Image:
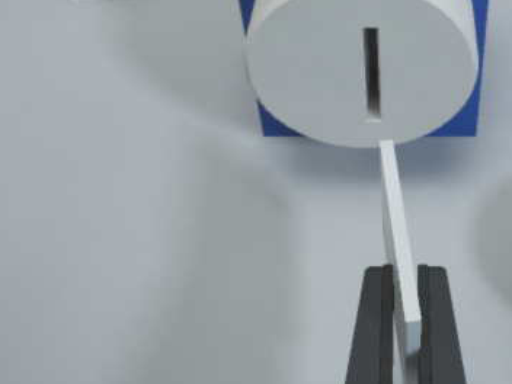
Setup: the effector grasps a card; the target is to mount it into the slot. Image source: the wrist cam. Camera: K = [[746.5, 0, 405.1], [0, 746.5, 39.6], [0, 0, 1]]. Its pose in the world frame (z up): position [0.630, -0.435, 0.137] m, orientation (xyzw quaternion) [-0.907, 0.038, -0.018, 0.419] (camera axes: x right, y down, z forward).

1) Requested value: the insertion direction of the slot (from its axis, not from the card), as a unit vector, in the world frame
[0.08, 1.00, 0.00]
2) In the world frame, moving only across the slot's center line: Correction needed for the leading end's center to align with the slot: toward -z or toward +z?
+z
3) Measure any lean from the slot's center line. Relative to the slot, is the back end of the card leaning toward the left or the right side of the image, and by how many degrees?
Toward the right side, 7.6 degrees
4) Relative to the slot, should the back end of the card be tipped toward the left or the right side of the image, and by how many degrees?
Toward the left side, 7.6 degrees
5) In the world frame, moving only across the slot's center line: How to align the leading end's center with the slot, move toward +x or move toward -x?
-x
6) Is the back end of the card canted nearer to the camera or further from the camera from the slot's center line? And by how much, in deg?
0.7° nearer
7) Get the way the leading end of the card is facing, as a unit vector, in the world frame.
[-0.05, 1.00, -0.01]
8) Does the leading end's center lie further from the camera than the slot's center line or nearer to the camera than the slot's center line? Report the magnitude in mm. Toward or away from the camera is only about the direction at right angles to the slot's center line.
2.6 mm further
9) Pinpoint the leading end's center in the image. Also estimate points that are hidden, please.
(387, 186)
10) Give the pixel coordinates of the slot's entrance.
(371, 76)
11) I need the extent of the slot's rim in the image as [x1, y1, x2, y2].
[362, 28, 380, 120]
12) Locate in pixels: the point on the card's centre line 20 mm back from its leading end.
(401, 289)
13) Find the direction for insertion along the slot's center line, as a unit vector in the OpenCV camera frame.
[0.00, -0.65, 0.76]
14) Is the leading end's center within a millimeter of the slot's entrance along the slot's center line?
no
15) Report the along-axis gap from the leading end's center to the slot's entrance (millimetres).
24.8
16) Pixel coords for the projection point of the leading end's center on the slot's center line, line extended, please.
(366, 176)
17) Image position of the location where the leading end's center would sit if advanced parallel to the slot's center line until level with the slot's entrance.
(389, 87)
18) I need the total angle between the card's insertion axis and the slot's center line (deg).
7.6
